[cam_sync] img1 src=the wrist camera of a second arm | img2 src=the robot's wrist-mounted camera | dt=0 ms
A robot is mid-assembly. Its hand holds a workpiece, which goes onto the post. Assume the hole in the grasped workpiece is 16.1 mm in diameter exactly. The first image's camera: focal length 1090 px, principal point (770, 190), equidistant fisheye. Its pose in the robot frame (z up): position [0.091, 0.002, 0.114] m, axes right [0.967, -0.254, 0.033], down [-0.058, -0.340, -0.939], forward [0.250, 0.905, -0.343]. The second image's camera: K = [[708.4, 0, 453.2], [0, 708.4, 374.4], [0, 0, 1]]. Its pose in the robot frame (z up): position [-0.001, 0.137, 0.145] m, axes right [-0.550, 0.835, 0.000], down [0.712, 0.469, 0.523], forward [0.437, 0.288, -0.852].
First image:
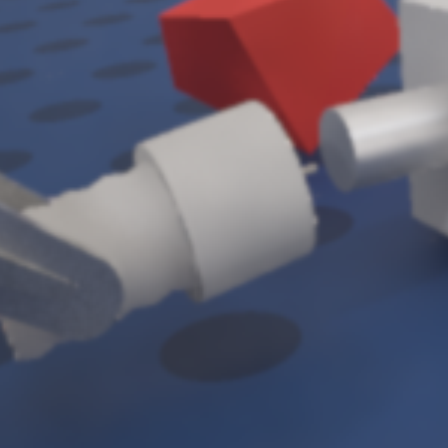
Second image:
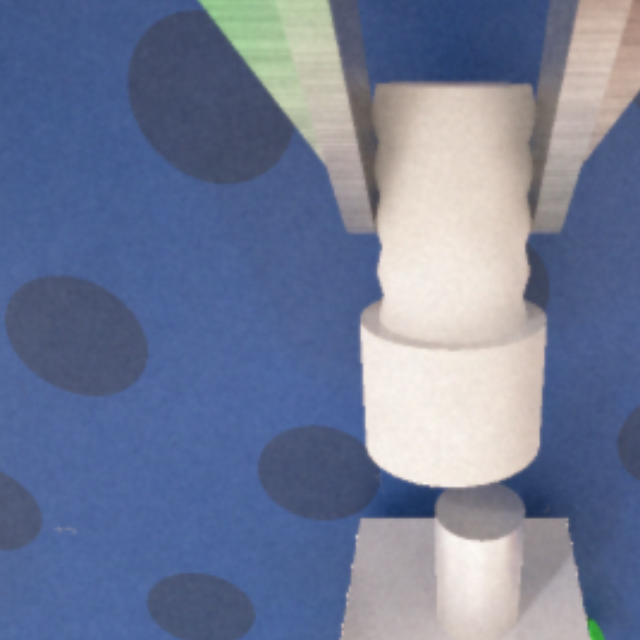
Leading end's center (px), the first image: (278, 178)
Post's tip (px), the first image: (337, 150)
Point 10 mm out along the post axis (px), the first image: (286, 163)
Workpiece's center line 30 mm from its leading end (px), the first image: (115, 246)
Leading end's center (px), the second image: (453, 440)
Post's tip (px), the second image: (480, 509)
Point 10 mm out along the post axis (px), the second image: (481, 461)
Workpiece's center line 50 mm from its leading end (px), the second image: (453, 98)
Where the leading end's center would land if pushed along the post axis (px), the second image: (453, 506)
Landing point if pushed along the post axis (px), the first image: (349, 159)

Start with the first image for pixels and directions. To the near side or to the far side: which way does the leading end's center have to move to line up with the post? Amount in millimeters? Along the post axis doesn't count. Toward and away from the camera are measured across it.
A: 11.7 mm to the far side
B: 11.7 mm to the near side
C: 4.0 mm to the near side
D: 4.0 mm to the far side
D

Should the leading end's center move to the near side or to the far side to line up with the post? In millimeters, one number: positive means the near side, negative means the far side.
-4.0

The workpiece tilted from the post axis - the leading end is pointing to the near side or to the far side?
Near side

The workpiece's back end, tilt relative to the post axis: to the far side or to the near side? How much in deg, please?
Far side, 3°
